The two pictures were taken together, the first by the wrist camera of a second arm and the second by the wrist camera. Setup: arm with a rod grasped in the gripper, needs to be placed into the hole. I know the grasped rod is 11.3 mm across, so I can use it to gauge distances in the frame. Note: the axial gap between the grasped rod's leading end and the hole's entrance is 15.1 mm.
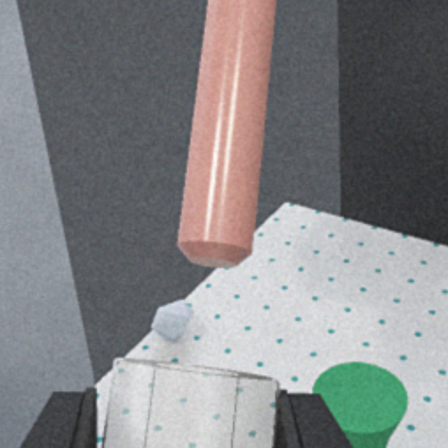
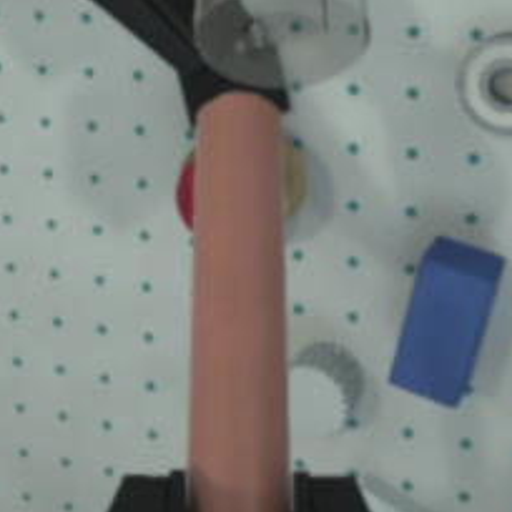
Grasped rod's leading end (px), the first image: (213, 262)
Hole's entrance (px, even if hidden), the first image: (197, 369)
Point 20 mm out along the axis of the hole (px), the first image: (211, 240)
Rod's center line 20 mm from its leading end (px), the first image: (227, 137)
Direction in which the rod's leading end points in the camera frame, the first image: [-0.12, 0.93, -0.34]
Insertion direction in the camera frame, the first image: [-0.13, 0.93, -0.33]
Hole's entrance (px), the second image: (282, 40)
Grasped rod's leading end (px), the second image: (239, 107)
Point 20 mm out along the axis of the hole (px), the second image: (284, 158)
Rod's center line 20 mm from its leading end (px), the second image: (239, 242)
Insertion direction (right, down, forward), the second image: [0.00, -0.83, 0.56]
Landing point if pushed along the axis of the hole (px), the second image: (240, 17)
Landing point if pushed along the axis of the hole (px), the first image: (201, 367)
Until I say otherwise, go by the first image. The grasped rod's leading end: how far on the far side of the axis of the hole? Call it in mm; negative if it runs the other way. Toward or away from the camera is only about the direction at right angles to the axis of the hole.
-7.9
